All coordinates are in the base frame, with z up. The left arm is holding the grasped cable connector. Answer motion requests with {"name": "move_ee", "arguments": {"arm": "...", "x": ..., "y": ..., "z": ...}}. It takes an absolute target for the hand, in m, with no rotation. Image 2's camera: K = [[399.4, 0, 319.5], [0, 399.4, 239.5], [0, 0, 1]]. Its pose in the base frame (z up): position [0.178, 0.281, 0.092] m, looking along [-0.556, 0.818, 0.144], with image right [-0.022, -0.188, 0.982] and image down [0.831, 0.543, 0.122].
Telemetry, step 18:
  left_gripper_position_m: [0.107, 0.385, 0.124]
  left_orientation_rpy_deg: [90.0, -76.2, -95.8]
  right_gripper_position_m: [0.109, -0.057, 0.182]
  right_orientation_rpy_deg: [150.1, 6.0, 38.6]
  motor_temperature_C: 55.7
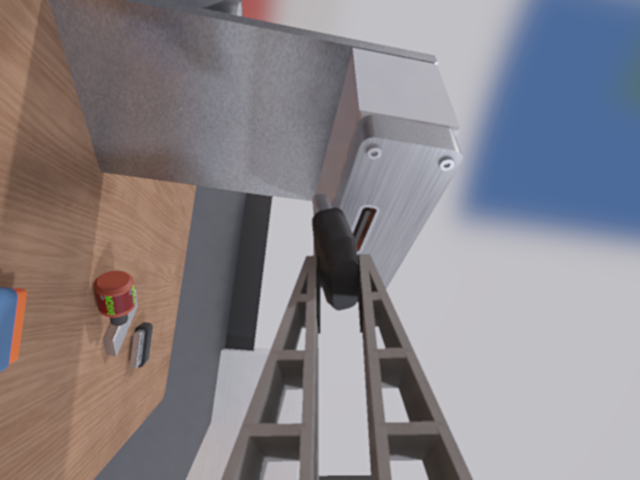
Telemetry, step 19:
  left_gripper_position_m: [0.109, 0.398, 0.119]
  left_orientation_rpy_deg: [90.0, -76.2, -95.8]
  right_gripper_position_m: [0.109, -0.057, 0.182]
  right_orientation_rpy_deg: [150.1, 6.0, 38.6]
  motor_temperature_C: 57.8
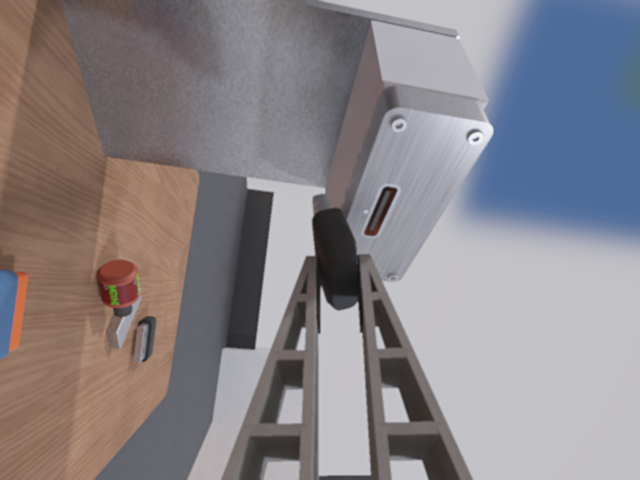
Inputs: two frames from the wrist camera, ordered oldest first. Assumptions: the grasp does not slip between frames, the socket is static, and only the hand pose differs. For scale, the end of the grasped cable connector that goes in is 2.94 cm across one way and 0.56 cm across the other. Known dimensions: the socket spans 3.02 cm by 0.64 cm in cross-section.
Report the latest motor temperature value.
57.8 C

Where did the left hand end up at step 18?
[0.107, 0.385, 0.124]

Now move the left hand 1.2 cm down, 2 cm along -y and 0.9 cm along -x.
{"name": "move_ee", "arguments": {"arm": "left", "x": 0.100, "y": 0.378, "z": 0.107}}

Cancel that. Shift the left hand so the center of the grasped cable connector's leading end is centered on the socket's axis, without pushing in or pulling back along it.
{"name": "move_ee", "arguments": {"arm": "left", "x": 0.109, "y": 0.400, "z": 0.144}}
